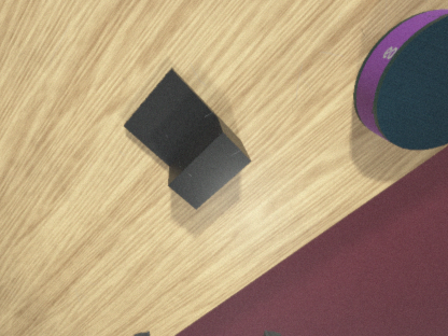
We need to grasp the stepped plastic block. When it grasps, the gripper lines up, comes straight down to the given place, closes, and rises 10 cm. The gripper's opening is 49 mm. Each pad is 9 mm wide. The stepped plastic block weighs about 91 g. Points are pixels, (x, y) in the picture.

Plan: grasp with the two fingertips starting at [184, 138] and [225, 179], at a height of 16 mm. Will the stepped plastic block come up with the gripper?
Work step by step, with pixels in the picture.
Way in: clear.
The fingers overlap it by 29 mm from their tips.
Width at the pads: 29 mm
Once gripped, the pads press on it head-on.
Weight: about 91 g
Center of mass: [197, 151], 10 mm horizontally from the middle of where it's gripped
The pads can hold that.
Answer: Yes
